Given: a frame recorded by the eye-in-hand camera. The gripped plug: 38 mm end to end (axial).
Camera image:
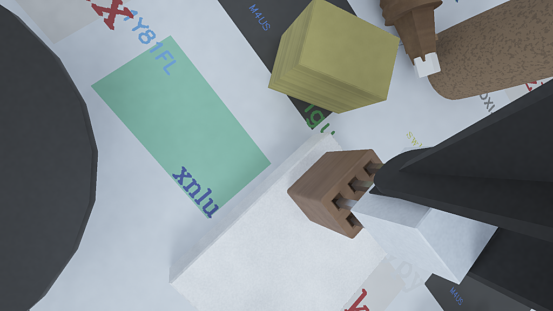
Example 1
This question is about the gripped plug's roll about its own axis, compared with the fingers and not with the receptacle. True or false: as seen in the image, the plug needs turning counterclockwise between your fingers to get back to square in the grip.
False

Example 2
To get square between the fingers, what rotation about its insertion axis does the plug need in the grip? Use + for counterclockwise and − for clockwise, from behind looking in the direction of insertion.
-3°

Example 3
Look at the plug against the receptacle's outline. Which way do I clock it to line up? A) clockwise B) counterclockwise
A
